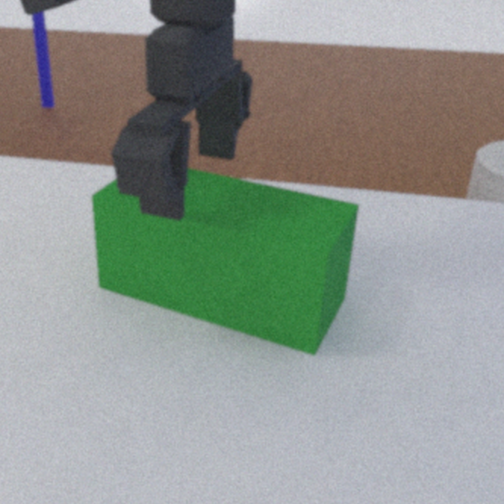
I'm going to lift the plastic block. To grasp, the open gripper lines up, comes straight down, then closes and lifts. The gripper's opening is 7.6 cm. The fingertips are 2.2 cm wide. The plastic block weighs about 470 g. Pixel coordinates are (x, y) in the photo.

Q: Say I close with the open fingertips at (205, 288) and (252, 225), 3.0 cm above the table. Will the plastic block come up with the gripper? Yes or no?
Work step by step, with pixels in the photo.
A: Way in: clear.
The fingers overlap it by 3.4 cm from their tips.
Width at the pads: 6.0 cm
Once gripped, the pads press on it head-on.
Weight: about 470 g
Center of mass: (222, 248), 0.6 cm horizontally from the middle of where it's gripped
The pads can hold that.
Answer: Yes
